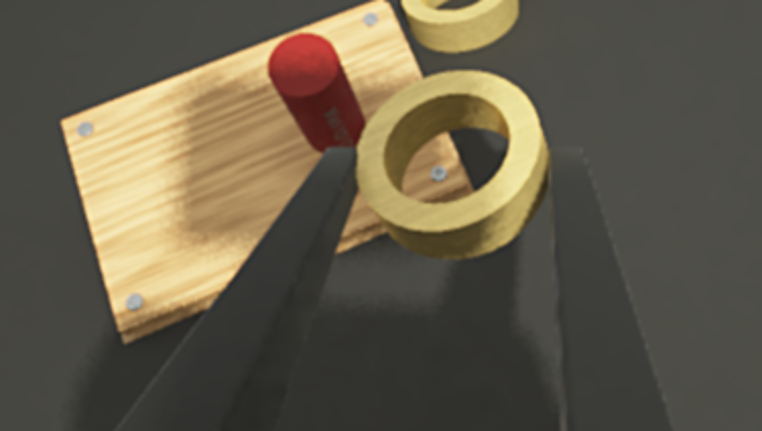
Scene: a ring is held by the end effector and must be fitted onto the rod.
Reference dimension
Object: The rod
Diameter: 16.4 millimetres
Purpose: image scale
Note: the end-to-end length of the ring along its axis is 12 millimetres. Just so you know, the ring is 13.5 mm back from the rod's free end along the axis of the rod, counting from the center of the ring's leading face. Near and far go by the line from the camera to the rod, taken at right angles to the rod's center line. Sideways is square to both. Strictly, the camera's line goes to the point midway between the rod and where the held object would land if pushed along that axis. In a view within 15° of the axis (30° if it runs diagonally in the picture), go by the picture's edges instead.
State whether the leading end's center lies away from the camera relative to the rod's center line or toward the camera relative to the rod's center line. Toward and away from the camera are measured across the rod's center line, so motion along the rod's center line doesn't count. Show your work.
Leading end at (462, 178), rod at (302, 63)
Gap along the axis ≈ 13.5 mm
Pushed straight on, it lands at (466, 199)
Its miss has a component of 185.0 px toward the camera
Scale that way ≈ 4.13 px/mm
Offset = 185.0 / 4.13 = 44.8 mm
Final answer: toward
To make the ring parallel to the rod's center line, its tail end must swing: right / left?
right
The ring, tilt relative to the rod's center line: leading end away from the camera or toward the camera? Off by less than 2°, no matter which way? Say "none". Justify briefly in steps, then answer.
Leading end at (462, 178)
10 mm back along its center line: (448, 151)
If it were straight, that would be at (458, 160)
The difference has a component of 13.1 px away from the camera
At about 4.91 px/mm, that's 13.1 / 4.91 = 2.7 mm
Its tail end leans asin(2.7 / 10) = 16° that way, so its leading end points toward the camera
Final answer: toward
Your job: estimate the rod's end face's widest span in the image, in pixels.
73
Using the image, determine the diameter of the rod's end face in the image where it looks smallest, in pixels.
62
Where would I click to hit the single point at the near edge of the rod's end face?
(313, 93)
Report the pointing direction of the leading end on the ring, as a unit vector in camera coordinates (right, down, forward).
[0.19, 0.56, 0.81]
